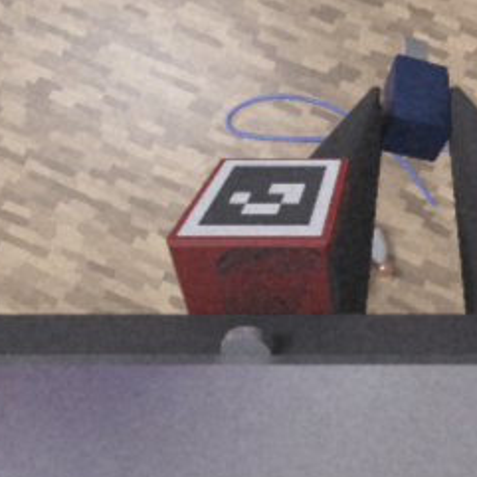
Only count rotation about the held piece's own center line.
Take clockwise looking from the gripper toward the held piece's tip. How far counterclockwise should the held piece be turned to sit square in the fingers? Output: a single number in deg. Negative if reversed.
+19.2
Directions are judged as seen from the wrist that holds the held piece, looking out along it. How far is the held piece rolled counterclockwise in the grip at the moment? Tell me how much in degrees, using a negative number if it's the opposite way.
-19.2
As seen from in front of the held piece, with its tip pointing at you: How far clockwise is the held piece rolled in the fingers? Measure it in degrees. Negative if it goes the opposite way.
-19.2
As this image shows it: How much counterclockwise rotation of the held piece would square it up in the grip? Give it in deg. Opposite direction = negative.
+19.2
